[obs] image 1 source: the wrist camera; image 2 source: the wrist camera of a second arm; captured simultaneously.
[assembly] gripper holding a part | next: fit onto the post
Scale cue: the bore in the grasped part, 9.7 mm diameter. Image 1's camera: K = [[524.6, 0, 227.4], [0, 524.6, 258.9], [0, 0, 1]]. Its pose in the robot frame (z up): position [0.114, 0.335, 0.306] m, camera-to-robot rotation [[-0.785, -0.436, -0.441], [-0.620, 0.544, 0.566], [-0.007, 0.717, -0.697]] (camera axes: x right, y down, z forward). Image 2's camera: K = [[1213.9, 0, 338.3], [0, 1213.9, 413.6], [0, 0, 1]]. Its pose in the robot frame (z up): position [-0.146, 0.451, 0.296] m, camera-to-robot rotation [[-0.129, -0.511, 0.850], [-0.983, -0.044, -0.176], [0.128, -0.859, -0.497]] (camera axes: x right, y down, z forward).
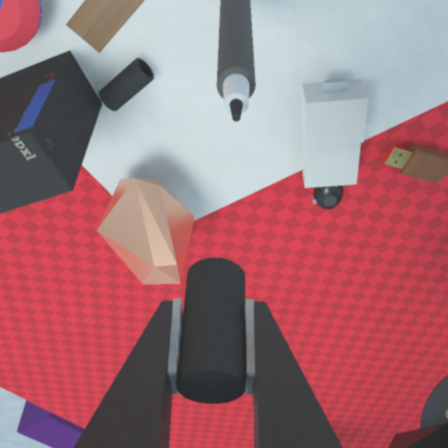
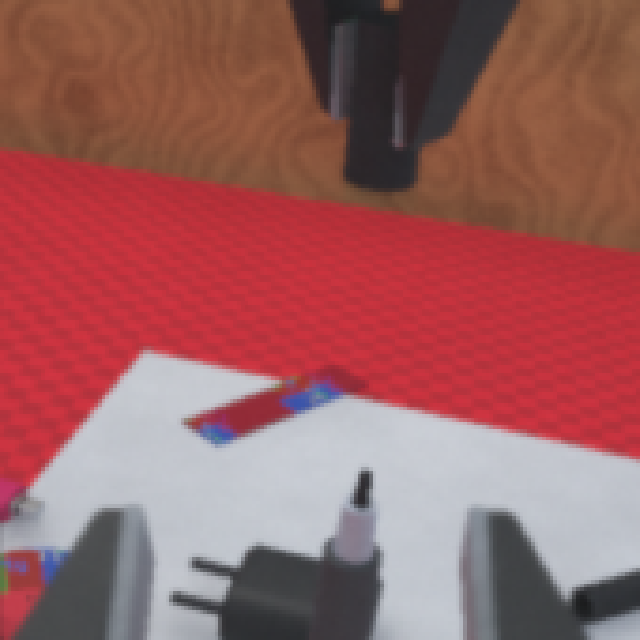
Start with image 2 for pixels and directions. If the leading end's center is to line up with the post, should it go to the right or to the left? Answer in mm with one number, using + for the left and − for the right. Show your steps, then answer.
Leading end at [379, 179], post at [366, 471]
Gap along the axis ≈ 62.2 mm
Pushed straight on, it lands at [336, 467]
Its miss has a component of 30.4 px to the left
Scale that way ≈ 4.84 px/mm
Offset = 30.4 / 4.84 = 6.3 mm
Answer: -6.3
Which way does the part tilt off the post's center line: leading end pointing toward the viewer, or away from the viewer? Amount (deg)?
1° away
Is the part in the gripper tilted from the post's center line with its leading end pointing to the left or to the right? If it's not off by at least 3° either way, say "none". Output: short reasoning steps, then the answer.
Leading end at [379, 179]
20 mm back along its center line: [392, 69]
If it were straight, that would be at [396, 69]
The difference has a component of 4.0 px to the left
At about 5.78 px/mm, that's 4.0 / 5.78 = 0.7 mm
Its back end leans asin(0.7 / 20) = 2° that way, so its leading end points to the right
Answer: none
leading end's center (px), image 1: [216, 276]
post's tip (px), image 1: [236, 118]
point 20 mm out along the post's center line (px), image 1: [236, 155]
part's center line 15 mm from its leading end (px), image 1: [213, 330]
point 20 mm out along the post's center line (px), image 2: [380, 387]
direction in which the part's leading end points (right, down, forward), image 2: [-0.09, 0.85, 0.51]
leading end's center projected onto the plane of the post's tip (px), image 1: [220, 129]
